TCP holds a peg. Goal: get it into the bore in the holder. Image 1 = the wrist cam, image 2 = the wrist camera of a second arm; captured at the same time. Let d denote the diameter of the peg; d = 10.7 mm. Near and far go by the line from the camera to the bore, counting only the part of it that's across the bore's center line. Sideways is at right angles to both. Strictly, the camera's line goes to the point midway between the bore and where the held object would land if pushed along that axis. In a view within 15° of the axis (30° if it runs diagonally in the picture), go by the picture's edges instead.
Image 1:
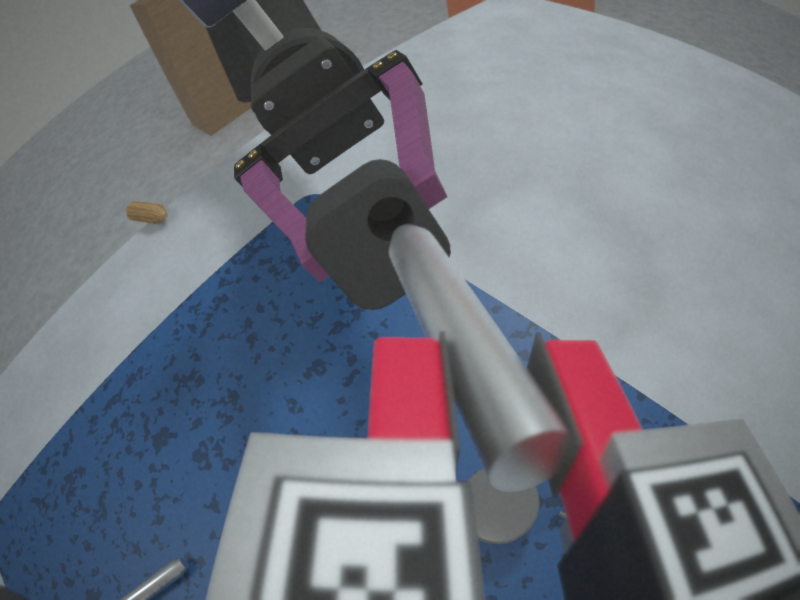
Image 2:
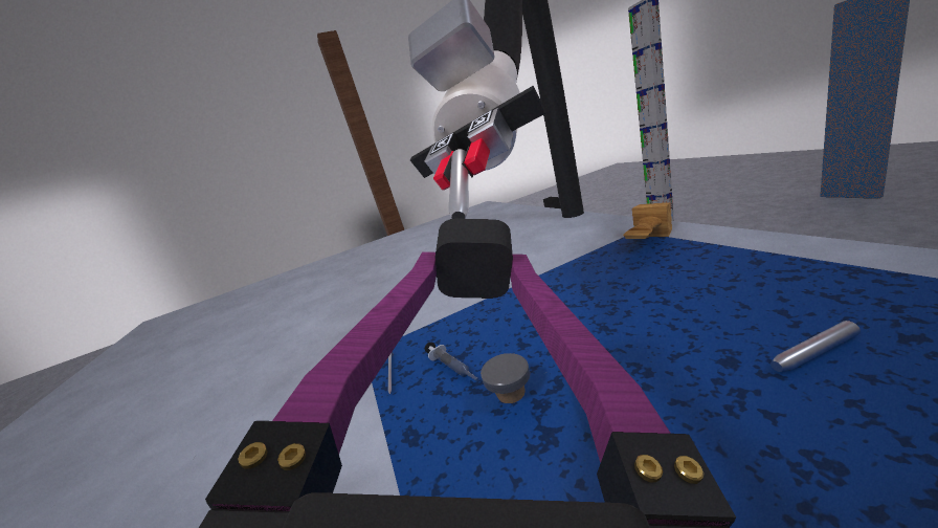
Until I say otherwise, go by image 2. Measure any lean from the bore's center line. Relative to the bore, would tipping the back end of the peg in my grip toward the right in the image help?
Yes

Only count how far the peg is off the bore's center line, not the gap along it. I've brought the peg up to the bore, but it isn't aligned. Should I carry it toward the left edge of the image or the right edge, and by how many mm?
The right edge, 1.6 mm

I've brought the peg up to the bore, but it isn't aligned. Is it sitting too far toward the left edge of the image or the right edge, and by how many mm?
The left edge, 1.6 mm

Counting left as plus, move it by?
-1.6 mm
